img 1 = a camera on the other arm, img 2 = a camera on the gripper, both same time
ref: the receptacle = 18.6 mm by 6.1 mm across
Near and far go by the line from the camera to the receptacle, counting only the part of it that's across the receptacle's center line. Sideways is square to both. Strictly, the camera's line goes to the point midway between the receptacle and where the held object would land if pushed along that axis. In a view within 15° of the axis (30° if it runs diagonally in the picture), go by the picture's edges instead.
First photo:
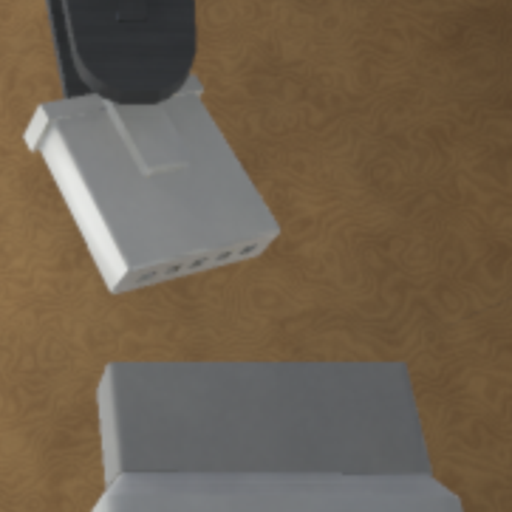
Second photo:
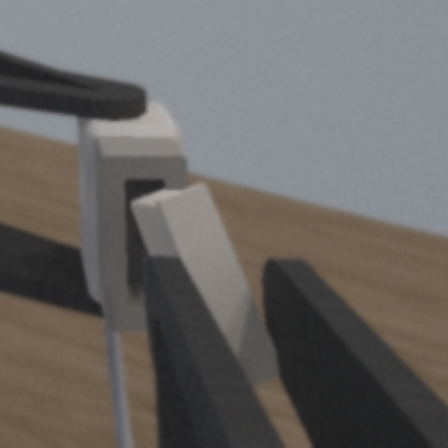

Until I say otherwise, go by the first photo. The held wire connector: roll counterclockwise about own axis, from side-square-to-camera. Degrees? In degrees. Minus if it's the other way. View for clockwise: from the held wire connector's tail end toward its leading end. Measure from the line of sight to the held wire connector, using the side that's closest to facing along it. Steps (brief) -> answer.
Across its leading end, its midline runs from [120, 283] to [271, 243]
Square to the camera, that would run from [116, 303] to [282, 221]
So it's rolled about 35° counterclockwise
=> 35
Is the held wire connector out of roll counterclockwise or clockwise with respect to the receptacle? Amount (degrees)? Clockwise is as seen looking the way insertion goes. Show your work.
Across its leading end, its midline runs from [120, 283] to [271, 243]
Matched to the receptacle, that would run from [114, 295] to [280, 230]
So it's rolled about 18° counterclockwise
=> Counterclockwise, 18°
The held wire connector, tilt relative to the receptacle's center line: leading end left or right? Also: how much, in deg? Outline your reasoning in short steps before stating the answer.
Leading end at [198, 262]
10 mm back along its center line: [149, 175]
If it were straight, that would be at [184, 166]
The difference has a component of 35.4 px left
At about 9.96 px/mm, that's 35.4 / 9.96 = 3.6 mm
Its tail end leans asin(3.6 / 10) = 21° that way, so its leading end points right
=> Right, 21°
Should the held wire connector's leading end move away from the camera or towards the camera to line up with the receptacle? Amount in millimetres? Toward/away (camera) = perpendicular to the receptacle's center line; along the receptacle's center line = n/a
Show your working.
The first photo: leading end at [198, 262], receptacle at [242, 377]
The second photo: leading end at [174, 266], receptacle at [147, 243]
Let g be the gap along the axis, d the offset away from the first photo's camera, and s the offset to the right in the first photo
s ≈ -2.4 mm
In the first photo it looks 10.6 mm out along the axis: 0.98 g - 0.2 d = 10.6
In the second photo it looks 2.4 mm across the axis (right is positive): 0.85 d - 0.52 s = 2.4
Solving: g = 11.1 mm, d = 1.4 mm
=> Towards, 1.4 mm
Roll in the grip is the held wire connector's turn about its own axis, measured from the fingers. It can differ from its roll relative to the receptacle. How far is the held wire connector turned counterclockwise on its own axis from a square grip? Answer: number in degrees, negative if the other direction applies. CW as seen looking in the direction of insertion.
19
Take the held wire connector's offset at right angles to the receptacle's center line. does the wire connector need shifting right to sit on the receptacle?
yes
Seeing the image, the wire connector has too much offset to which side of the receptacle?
The left
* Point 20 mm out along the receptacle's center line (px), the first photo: [208, 168]
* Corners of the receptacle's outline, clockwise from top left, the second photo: [124, 178], [165, 179], [170, 309], [128, 308]
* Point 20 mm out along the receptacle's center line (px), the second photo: [176, 319]
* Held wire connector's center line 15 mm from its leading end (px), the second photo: [208, 279]
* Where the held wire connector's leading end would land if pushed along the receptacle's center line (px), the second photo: [158, 229]
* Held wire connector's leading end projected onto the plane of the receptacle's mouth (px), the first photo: [215, 382]
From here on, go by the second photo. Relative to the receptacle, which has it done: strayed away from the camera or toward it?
toward
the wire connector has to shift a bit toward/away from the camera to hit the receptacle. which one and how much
away, 1.3 mm
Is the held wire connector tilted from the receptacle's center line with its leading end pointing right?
No
